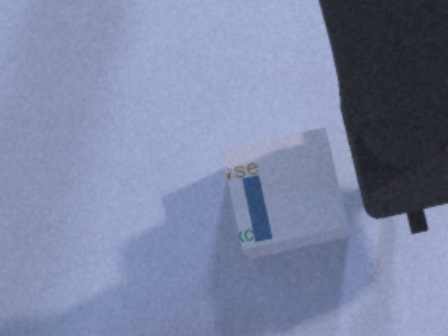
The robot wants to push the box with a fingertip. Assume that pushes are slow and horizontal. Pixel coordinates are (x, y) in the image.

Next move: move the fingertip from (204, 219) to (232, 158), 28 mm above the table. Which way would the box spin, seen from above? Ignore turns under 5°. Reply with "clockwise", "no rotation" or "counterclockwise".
clockwise
